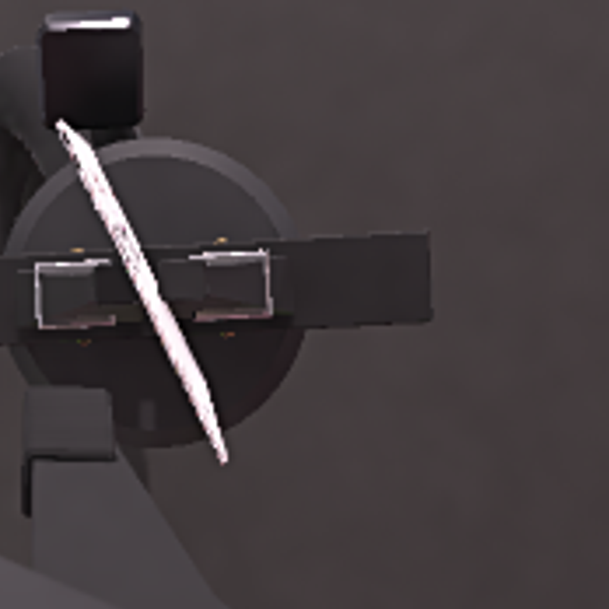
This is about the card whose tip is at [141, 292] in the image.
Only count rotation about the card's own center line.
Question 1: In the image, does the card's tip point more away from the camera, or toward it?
Toward
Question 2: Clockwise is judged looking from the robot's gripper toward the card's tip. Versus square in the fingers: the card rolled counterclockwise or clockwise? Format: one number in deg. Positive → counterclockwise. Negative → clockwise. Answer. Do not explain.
-23
